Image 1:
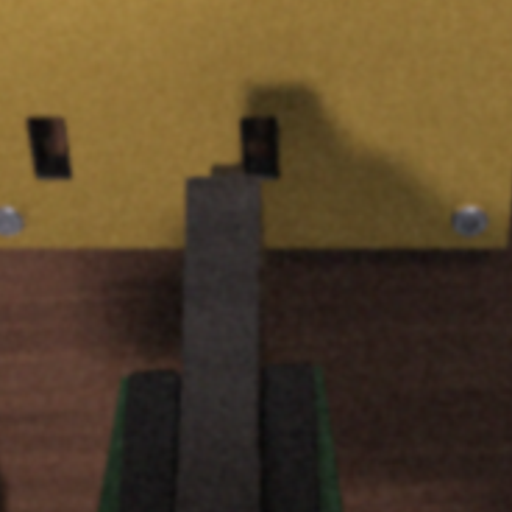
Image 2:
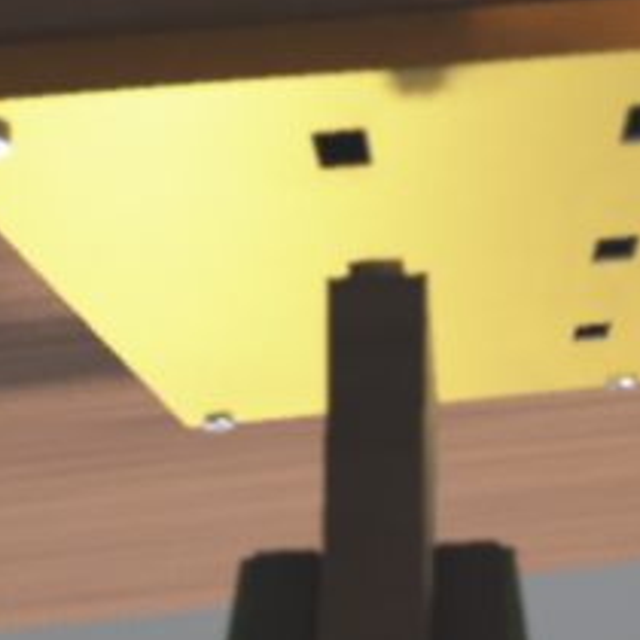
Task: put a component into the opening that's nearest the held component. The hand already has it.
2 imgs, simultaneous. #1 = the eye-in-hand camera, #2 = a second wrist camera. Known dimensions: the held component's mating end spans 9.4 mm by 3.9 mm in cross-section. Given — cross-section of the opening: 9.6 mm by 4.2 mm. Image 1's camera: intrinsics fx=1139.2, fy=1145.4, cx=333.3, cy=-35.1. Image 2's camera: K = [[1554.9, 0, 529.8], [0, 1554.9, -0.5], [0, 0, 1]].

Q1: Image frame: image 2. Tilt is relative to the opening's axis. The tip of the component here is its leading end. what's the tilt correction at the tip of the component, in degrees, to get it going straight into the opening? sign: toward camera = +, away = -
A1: +18.0°
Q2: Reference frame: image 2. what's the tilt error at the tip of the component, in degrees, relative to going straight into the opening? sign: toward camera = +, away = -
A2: -18.0°
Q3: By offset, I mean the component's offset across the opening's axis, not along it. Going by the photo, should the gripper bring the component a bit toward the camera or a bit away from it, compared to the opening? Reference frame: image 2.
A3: A bit toward the camera, 3.6 mm.
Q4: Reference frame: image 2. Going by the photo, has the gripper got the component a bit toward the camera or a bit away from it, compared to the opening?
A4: A bit away from the camera, 3.6 mm.
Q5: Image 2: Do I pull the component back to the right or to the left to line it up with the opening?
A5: left
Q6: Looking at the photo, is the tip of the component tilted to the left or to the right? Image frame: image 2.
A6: To the right.
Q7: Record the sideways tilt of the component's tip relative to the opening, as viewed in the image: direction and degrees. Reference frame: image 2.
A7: Right, 3.9°
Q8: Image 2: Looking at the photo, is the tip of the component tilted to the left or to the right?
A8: To the right.
